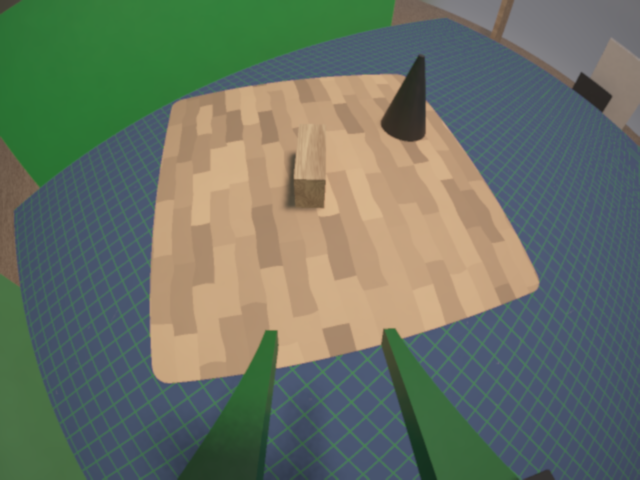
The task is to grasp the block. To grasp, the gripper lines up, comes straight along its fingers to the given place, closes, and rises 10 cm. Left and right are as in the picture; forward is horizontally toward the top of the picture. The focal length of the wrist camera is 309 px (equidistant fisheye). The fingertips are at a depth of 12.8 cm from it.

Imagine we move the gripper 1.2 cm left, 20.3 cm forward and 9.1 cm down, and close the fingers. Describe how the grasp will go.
It's held firmly, and lifts cleanly.

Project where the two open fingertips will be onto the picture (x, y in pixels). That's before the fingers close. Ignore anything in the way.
(289, 157) and (332, 157)

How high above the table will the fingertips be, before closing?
3.7 cm
